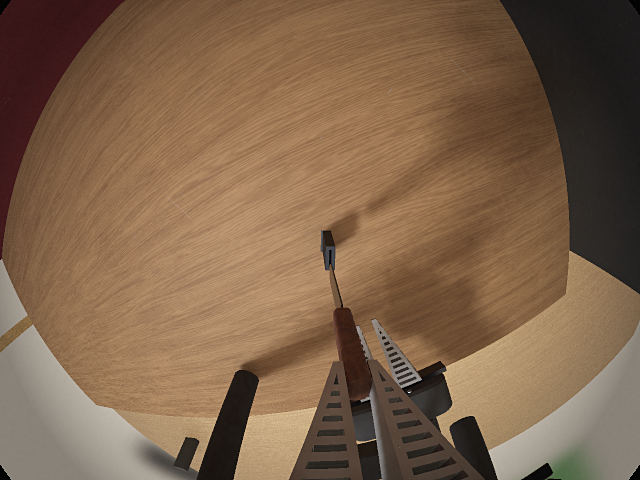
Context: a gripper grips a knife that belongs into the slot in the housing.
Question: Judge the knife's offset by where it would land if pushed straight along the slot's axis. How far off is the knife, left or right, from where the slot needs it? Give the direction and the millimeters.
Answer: 2.2 mm left

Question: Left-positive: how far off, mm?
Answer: 2.2 mm
